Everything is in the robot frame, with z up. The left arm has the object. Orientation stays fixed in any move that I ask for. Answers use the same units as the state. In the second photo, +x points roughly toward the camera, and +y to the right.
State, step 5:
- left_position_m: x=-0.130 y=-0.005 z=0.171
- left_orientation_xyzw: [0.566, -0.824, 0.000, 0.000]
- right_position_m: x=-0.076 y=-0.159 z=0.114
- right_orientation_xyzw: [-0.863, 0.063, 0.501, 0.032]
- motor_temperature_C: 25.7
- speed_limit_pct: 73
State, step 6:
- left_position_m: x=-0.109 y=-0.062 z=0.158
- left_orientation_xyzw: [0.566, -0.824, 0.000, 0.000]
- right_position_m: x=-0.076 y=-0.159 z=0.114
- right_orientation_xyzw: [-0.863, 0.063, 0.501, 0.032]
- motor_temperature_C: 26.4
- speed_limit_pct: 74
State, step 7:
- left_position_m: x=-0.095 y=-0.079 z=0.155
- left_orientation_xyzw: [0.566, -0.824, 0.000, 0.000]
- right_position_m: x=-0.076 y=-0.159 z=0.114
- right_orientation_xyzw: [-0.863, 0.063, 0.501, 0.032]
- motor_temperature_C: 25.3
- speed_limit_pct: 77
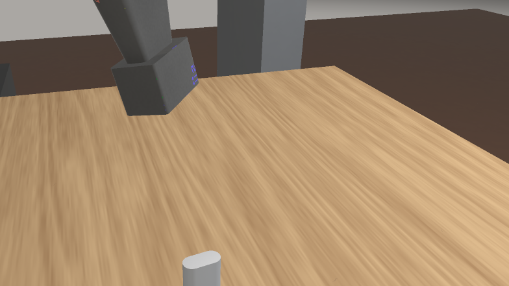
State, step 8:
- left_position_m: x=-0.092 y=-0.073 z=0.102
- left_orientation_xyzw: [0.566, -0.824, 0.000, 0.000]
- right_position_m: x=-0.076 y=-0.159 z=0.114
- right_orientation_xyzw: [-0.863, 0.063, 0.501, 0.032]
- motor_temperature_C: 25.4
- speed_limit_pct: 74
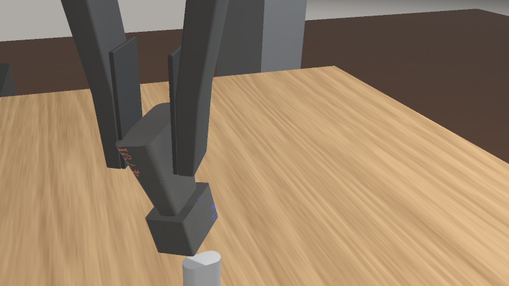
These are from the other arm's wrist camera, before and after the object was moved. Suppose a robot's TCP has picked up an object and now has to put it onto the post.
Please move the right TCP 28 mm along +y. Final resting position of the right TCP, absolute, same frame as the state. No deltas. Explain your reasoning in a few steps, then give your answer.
Now at x=-0.076 y=-0.159 z=0.114
Move by x=0.000 y=0.028 z=0.000
x: -0.076 + 0.000 = -0.076
y: -0.159 + 0.028 = -0.131
z: 0.114 + 0.000 = 0.114
Final answer: x=-0.076 y=-0.131 z=0.114
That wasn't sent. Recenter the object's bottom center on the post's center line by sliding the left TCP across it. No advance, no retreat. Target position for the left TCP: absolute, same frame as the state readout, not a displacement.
x=-0.093 y=-0.068 z=0.102
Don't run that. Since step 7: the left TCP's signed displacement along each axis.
x=0.003 y=0.006 z=-0.053
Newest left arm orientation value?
[0.566, -0.824, 0.000, 0.000]
